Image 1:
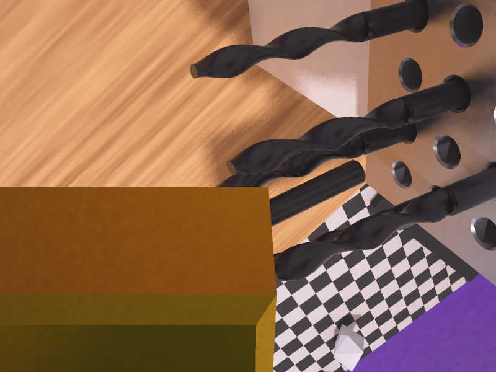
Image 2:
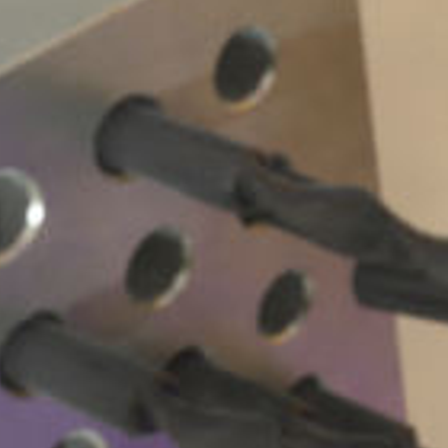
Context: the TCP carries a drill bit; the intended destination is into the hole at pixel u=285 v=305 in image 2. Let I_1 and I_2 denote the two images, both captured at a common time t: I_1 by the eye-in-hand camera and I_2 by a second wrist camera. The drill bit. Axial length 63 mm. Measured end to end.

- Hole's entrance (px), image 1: (409, 75)
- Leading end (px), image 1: (359, 170)
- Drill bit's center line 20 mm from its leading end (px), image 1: (277, 209)
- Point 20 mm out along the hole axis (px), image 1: (330, 99)
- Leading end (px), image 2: (368, 275)
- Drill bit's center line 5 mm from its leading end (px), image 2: (416, 284)
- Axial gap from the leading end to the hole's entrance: 0.017 m
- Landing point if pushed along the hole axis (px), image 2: (210, 213)
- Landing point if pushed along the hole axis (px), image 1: (424, 146)
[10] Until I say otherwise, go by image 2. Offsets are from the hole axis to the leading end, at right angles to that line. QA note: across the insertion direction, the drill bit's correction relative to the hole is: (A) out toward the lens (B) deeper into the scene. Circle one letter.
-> B
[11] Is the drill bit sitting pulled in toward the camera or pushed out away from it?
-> Pulled in toward the camera, 15 mm.
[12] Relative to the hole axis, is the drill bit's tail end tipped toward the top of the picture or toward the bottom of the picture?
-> Up
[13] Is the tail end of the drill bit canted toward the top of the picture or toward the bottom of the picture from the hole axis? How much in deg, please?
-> Up, 9°
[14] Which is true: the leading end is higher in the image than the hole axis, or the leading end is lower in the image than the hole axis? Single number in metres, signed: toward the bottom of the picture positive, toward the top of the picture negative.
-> -0.005
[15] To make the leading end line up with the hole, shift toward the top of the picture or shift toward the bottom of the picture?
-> Down
